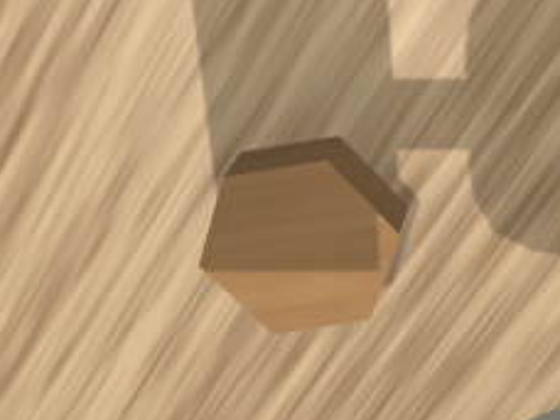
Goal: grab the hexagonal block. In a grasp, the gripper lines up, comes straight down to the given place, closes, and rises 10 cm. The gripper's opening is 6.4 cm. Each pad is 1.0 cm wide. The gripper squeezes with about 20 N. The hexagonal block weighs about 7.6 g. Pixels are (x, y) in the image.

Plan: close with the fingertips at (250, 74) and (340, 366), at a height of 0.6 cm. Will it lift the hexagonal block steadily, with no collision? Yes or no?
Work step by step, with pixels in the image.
Way in: clear.
The fingers overlap it by 0.7 cm from their tips.
Width at the pads: 3.4 cm
Once gripped, the pads press on it head-on.
Weight: about 7.6 g
Center of mass: (305, 235), 0.1 cm horizontally from the middle of where it's gripped
The pads can hold that.
Answer: Yes
